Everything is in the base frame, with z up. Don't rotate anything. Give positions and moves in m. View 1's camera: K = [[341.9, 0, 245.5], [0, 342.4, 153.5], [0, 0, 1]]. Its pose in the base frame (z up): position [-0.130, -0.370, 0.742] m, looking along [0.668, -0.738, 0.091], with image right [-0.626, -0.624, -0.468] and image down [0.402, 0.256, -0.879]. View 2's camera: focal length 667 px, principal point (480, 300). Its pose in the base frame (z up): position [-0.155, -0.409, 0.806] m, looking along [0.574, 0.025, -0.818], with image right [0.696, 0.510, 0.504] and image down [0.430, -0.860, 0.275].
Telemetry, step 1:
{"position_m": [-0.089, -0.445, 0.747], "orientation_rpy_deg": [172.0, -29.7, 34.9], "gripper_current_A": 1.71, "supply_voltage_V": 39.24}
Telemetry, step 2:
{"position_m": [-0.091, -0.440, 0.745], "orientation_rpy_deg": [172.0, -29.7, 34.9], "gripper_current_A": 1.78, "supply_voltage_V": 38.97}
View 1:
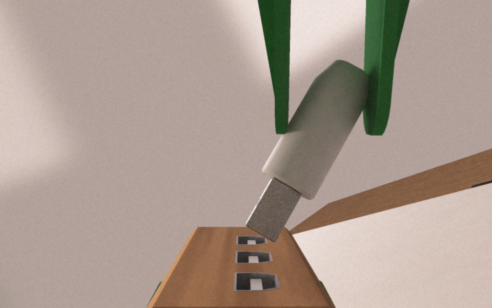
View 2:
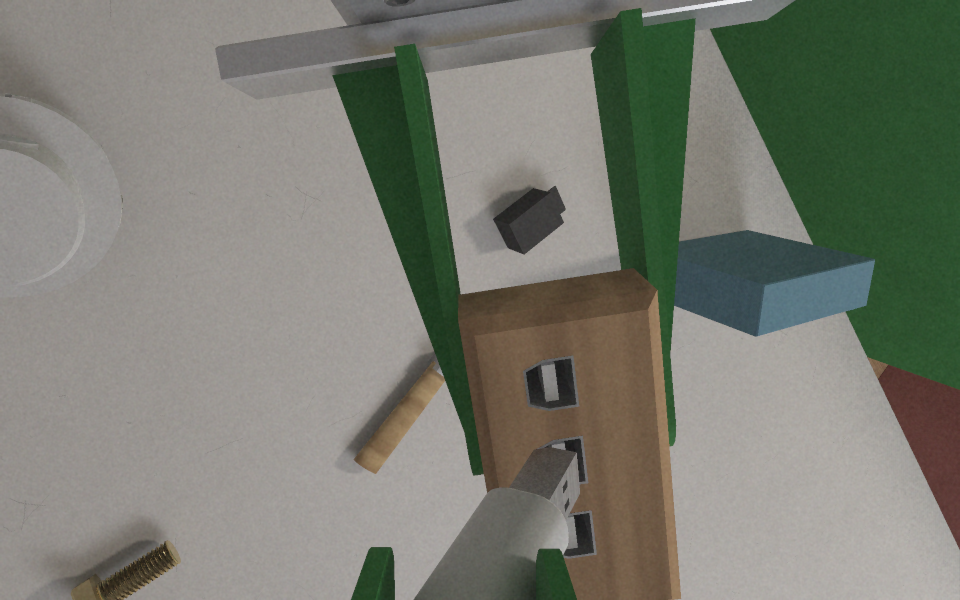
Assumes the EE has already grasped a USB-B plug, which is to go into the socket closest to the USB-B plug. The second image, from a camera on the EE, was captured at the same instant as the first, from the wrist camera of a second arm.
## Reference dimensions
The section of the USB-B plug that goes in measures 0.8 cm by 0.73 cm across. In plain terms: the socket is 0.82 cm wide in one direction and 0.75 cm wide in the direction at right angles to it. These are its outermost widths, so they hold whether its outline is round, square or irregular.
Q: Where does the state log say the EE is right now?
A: [-0.091, -0.440, 0.745]

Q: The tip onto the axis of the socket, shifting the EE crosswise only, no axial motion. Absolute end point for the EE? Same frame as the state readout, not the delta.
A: [-0.088, -0.442, 0.746]

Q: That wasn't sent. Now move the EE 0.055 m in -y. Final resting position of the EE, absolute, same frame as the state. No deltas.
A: [-0.091, -0.495, 0.745]
